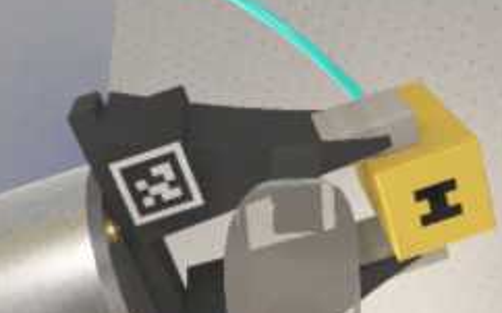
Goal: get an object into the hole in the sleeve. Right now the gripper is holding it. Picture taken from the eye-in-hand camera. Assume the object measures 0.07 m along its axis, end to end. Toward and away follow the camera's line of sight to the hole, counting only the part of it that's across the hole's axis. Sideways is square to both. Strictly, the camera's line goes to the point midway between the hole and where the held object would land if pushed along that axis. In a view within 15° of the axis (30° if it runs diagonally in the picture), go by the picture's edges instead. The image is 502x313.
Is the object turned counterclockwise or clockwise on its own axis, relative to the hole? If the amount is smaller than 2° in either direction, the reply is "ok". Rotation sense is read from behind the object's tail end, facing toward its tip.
clockwise

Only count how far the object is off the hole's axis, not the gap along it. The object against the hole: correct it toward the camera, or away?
away

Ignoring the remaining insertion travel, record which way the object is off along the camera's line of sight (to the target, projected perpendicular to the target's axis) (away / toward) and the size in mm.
Toward, 26 mm

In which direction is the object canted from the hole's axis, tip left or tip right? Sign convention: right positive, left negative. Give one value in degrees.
9

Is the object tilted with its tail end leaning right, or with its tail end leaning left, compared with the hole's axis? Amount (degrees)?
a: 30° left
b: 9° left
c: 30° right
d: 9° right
b

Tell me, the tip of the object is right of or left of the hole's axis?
left

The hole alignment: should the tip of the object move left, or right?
right

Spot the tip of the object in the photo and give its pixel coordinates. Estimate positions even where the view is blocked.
(297,164)

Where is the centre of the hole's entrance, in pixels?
(438,202)

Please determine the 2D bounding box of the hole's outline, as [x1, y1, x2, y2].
[414, 178, 462, 226]

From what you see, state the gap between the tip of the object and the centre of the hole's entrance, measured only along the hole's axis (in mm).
2 mm

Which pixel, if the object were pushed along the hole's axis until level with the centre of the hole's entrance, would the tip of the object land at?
(296,160)
